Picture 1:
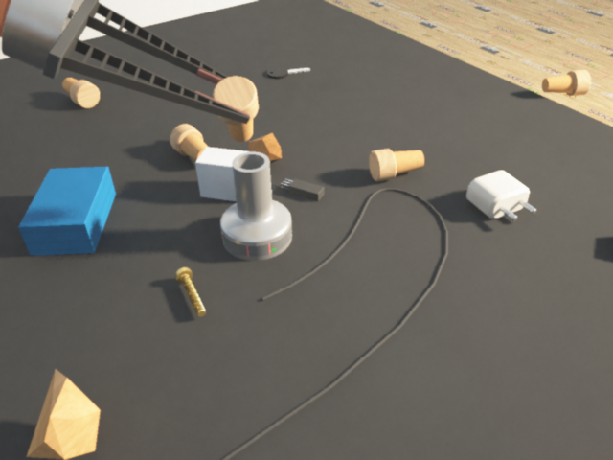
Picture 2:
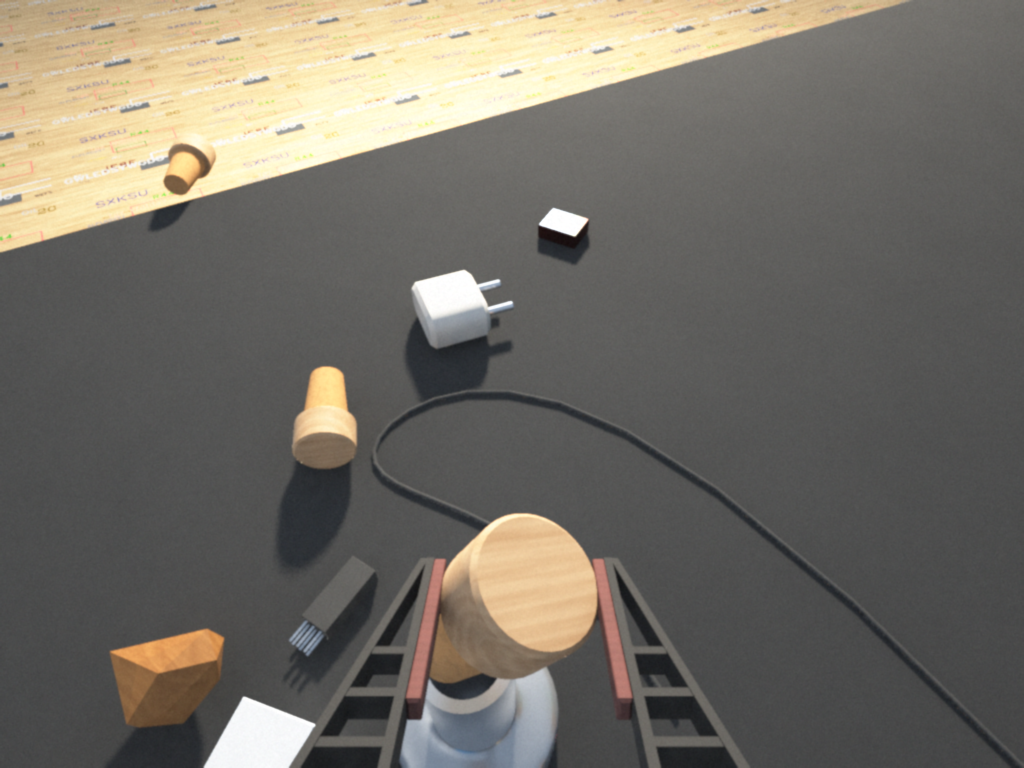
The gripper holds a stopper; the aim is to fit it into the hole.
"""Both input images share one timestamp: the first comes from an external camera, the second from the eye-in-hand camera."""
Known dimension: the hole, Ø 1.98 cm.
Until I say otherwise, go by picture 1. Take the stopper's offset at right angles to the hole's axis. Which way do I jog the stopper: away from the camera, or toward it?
toward
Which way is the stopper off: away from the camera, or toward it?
away
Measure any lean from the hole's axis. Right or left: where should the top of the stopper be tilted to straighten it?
right
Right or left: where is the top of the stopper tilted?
left
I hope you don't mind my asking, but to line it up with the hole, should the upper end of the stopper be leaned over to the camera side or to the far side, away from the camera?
Far side
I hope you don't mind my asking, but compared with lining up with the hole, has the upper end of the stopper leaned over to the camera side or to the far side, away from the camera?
Camera side
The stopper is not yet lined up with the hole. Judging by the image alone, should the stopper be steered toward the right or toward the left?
Toward the right
